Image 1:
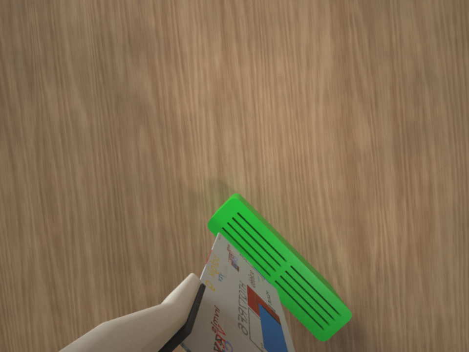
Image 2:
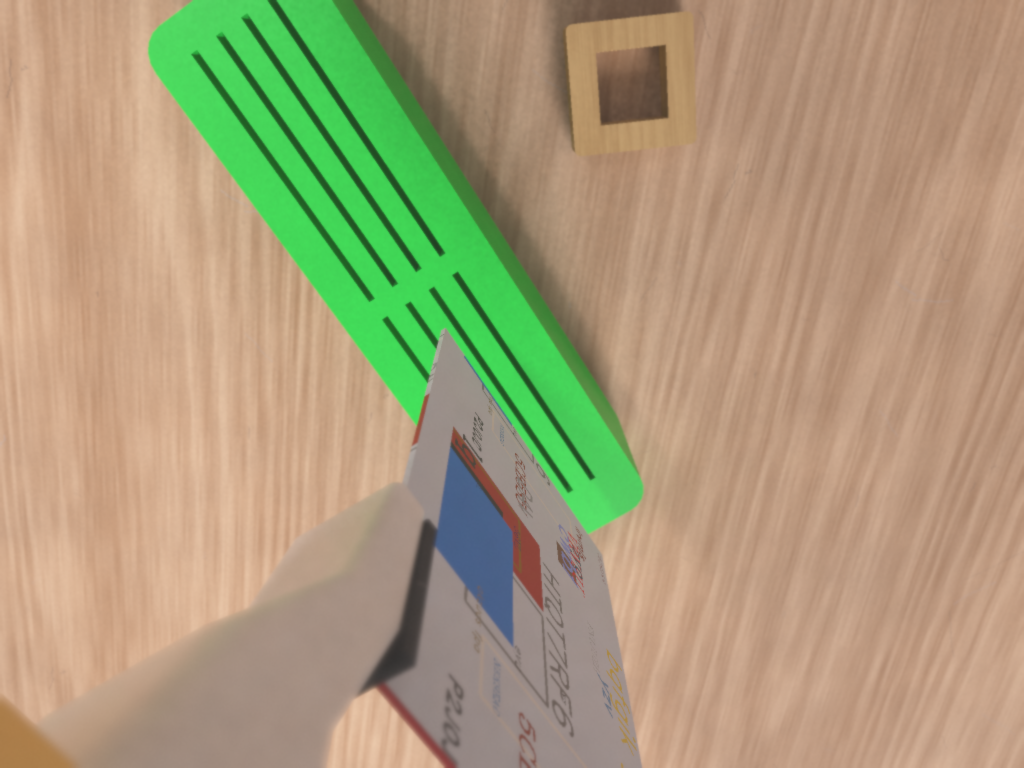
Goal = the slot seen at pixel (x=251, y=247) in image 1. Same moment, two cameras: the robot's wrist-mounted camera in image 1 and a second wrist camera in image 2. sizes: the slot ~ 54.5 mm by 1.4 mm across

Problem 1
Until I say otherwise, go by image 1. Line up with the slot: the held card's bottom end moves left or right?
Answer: Right

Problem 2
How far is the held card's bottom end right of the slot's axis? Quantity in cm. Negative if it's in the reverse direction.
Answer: -0.4

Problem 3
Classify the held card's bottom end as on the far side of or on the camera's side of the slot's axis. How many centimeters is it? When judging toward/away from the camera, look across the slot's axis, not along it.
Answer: 0.0 cm

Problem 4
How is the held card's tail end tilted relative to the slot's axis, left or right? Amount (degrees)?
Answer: Right, 1°
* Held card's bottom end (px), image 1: [247, 261]
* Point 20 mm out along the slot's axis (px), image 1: [252, 258]
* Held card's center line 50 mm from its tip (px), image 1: [250, 314]
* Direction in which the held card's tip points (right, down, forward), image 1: [0.04, -0.01, 1.00]
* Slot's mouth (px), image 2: [504, 395]
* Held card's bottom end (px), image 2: [526, 448]
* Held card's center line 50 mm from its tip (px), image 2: [533, 618]
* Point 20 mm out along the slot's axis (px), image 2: [506, 434]
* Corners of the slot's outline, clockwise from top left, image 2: [430, 293], [436, 290], [571, 487], [565, 490]
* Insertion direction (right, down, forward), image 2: [-0.03, -0.36, 0.93]
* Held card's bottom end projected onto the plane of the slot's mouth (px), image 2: [521, 398]
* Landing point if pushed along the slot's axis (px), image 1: [247, 247]

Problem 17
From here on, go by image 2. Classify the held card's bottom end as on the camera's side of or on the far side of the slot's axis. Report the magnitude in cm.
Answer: Far side, 0.1 cm

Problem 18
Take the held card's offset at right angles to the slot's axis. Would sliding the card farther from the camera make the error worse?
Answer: Yes
